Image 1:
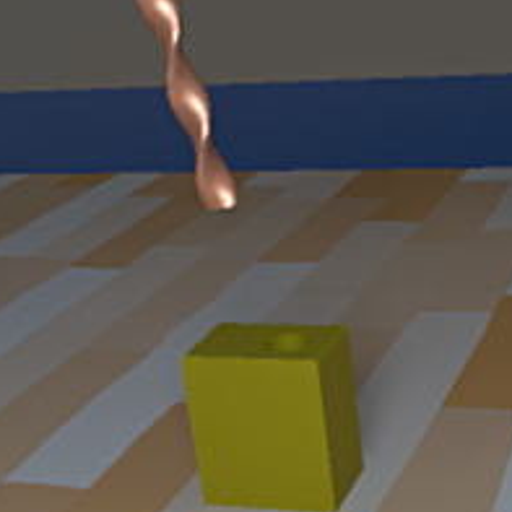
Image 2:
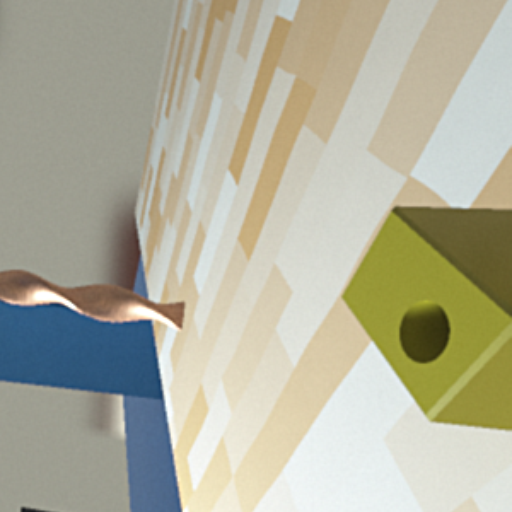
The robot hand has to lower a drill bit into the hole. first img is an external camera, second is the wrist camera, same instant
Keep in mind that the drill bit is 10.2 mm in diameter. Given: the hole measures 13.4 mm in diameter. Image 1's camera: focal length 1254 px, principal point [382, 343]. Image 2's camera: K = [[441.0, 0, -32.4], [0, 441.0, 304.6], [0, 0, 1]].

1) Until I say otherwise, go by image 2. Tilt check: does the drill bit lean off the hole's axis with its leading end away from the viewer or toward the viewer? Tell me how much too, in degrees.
Toward, 8°
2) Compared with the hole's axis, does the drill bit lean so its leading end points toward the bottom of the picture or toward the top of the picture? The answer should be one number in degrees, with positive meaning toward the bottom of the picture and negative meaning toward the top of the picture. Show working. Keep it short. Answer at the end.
Leading end at [182, 316]
30 mm back along its center line: [68, 295]
If it were straight, that would be at [66, 306]
The difference has a component of 11.4 px toward the top of the picture
At about 3.54 px/mm, that's 11.4 / 3.54 = 3.2 mm
Its tail end leans asin(3.2 / 30) = 6° that way, so its leading end points toward the bottom of the picture
So: 6
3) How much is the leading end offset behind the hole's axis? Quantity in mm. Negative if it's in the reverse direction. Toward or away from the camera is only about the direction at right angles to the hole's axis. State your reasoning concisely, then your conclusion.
Image 2: leading end at [182, 316], hole at [422, 331]
Image 1: leading end at [222, 206], hole at [287, 342]
Let g be the gap along the axis, d the offset away from image 2's camera, and s the offset downward in image 2
s ≈ 0.6 mm
In image 2 it looks 44.2 mm out along the axis: 0.83 g + 0.56 d = 44.2
In image 1 it looks -12.9 mm across the axis (right is positive): -0.97 d + 0.26 s = -12.9
Solving: g = 44.2 mm, d = 13.5 mm
So: 13.5
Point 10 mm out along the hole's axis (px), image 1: [283, 310]
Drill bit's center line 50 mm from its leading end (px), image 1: [165, 25]
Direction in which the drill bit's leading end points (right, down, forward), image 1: [0.26, 0.91, 0.32]
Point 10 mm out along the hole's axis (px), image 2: [368, 327]
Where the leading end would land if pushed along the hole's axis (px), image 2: [377, 331]
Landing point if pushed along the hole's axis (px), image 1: [243, 353]
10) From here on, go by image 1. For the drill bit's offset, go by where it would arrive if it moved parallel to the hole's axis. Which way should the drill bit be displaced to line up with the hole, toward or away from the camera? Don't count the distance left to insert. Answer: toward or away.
away
